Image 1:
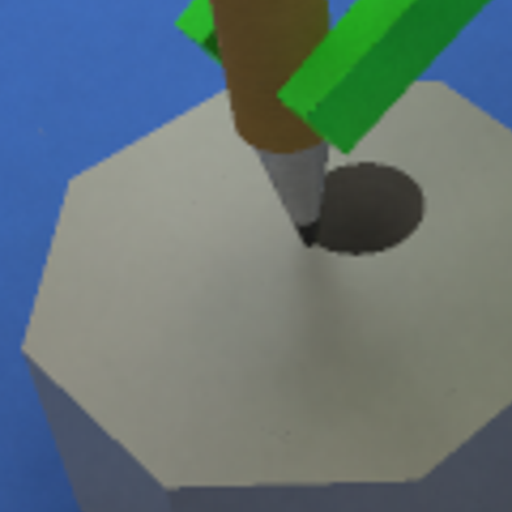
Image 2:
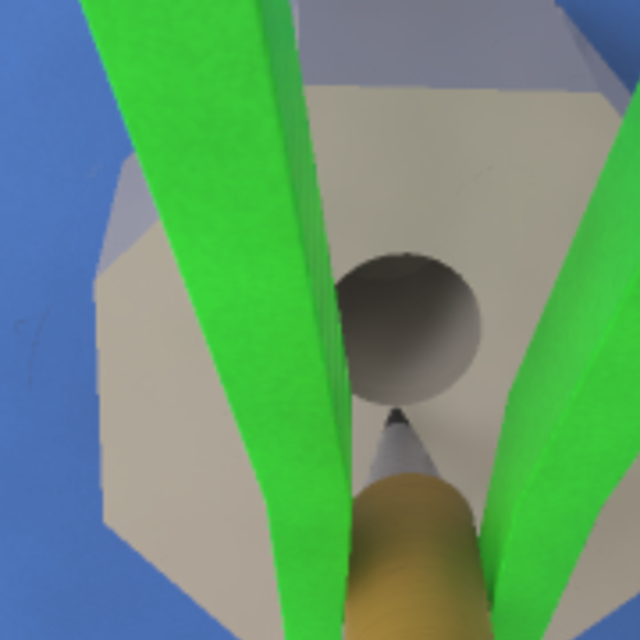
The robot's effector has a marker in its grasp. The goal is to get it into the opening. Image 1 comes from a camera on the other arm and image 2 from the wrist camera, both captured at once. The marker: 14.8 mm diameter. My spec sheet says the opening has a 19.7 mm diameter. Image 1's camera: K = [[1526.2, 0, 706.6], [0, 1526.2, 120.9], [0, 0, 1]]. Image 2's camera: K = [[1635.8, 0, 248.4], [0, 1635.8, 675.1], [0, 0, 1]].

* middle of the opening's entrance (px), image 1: [361, 207]
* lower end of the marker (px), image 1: [309, 244]
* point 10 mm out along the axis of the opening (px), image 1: [357, 163]
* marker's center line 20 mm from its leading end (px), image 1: [294, 153]
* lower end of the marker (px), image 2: [395, 412]
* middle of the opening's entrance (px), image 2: [399, 331]
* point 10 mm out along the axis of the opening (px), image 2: [404, 368]
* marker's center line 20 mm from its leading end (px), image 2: [404, 495]
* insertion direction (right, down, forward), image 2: [0.02, -0.59, 0.81]
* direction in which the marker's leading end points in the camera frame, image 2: [0.02, -0.60, 0.80]
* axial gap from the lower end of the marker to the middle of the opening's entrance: 0.2 mm
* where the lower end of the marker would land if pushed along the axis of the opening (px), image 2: [395, 411]
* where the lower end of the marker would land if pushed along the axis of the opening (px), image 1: [309, 244]
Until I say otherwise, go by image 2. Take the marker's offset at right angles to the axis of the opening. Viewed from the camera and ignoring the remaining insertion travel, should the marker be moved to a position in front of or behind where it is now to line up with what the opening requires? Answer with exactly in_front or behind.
in_front
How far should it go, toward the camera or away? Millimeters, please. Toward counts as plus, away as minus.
+10.5 mm
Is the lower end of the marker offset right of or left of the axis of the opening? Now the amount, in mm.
1.6 mm left
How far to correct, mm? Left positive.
-1.6 mm
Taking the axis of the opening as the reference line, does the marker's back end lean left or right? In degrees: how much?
0 degrees
